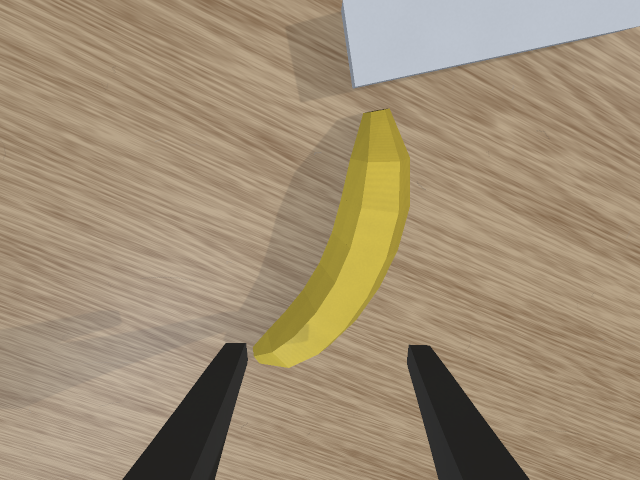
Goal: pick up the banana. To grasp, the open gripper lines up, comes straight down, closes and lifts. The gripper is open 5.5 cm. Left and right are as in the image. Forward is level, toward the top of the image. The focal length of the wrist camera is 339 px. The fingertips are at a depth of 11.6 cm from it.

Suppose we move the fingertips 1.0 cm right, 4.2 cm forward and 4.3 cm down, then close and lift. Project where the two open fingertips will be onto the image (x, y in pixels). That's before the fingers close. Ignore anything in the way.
(286, 200) and (418, 200)

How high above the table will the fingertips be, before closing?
0.9 cm

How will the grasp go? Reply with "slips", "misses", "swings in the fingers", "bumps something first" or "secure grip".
secure grip
